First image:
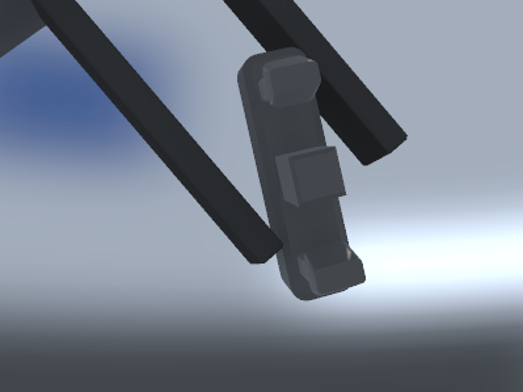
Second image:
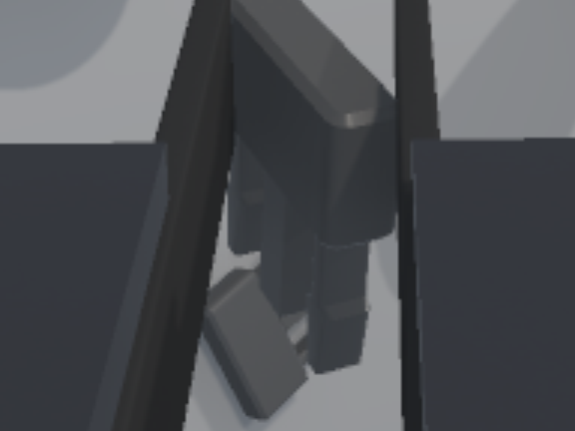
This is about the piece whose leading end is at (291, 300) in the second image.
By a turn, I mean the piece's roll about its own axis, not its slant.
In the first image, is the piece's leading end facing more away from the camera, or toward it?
Toward

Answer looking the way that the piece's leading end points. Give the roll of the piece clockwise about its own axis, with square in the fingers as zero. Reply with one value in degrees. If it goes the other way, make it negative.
-26.7

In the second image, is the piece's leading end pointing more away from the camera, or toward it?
Away

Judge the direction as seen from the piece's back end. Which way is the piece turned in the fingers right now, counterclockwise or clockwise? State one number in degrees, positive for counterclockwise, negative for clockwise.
26.7
